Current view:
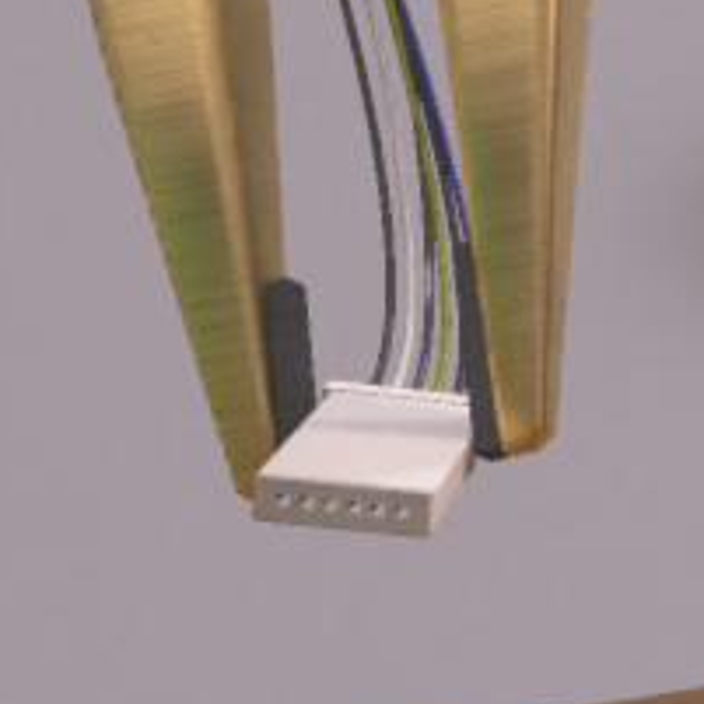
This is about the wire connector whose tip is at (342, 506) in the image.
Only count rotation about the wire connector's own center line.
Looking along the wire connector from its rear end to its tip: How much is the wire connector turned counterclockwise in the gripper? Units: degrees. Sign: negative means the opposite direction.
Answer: 19

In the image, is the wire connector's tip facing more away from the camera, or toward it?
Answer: Toward

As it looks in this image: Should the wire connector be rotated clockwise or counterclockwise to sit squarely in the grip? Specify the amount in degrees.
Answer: 19° counterclockwise

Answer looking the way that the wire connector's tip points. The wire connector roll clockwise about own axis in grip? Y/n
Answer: No

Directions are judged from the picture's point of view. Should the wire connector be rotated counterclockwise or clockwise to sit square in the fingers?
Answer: Counterclockwise
